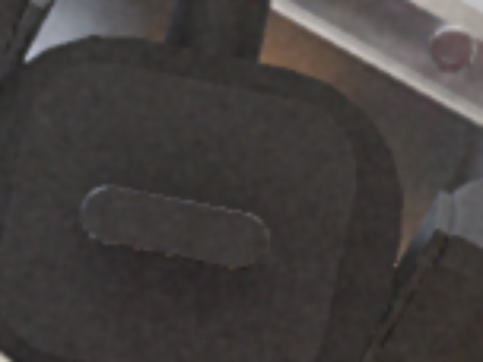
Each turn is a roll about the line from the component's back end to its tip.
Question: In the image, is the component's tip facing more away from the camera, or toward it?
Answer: toward
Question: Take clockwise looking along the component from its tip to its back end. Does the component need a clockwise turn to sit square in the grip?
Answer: yes
